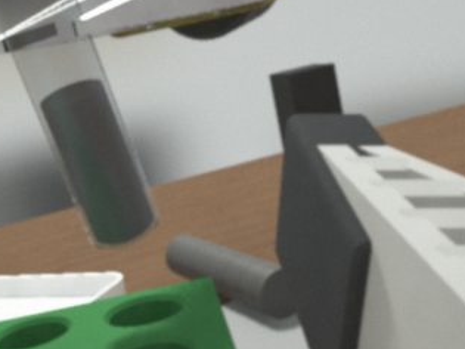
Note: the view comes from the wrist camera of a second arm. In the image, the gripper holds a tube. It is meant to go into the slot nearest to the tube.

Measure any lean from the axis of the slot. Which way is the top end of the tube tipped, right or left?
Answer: It's tipped left.
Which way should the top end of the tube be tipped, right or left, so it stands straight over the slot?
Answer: It should be tipped right.
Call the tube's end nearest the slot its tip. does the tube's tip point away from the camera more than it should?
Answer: yes
